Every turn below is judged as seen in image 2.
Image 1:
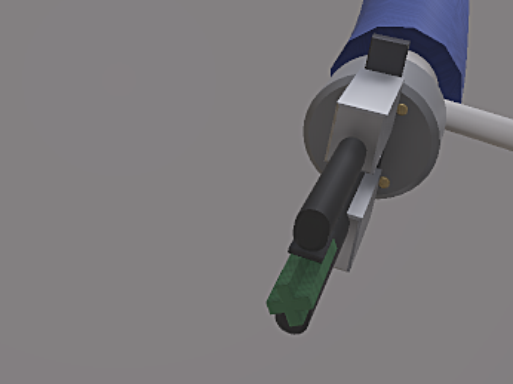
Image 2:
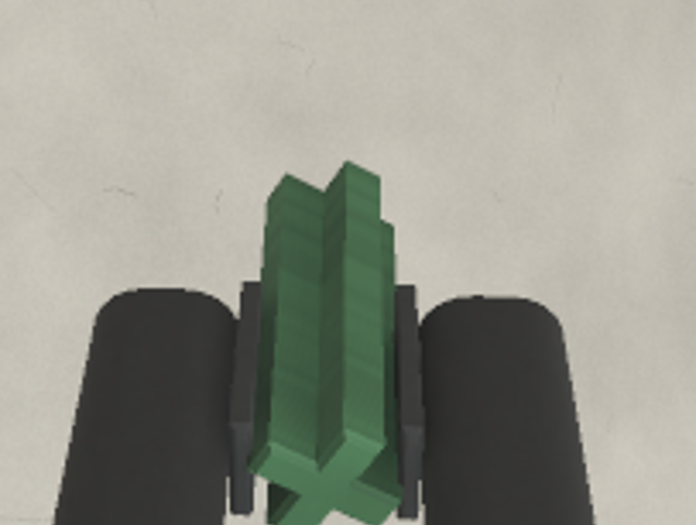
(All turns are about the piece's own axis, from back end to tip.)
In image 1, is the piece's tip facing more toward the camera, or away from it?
Toward
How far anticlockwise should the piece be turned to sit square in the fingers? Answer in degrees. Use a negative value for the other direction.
29.7
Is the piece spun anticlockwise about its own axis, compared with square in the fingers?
No
